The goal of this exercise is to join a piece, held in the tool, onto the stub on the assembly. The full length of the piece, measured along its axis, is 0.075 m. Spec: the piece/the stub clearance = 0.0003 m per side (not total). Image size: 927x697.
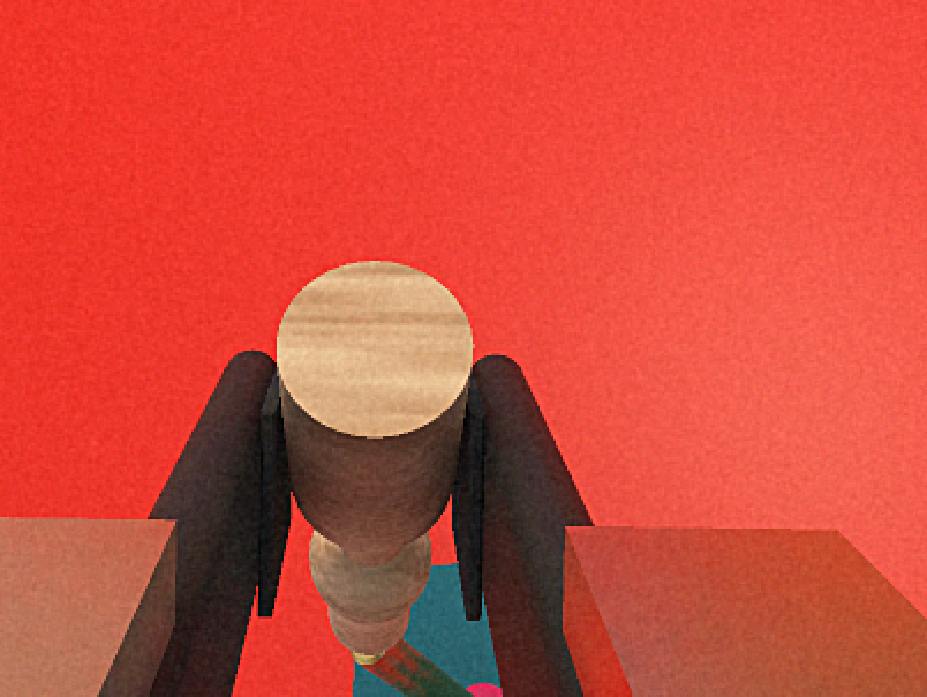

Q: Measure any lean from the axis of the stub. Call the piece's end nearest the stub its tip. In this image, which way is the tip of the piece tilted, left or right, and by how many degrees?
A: Left, 22 degrees

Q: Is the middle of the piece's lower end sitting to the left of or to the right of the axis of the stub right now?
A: Right

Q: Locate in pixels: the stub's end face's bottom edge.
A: [366, 659]

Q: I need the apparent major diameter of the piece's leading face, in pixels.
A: 87

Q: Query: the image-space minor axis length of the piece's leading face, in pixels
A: 81

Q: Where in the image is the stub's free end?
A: [366, 640]

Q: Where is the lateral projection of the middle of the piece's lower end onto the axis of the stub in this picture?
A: [332, 614]

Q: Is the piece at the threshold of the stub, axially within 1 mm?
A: No

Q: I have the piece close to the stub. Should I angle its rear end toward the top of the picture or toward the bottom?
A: Bottom

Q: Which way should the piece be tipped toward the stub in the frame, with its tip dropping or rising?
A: rising

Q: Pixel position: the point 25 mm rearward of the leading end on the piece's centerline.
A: [370, 545]

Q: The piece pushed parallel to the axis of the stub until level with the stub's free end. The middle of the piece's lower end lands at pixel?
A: [402, 637]

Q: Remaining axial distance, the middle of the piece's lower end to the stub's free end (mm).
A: 14.0 mm
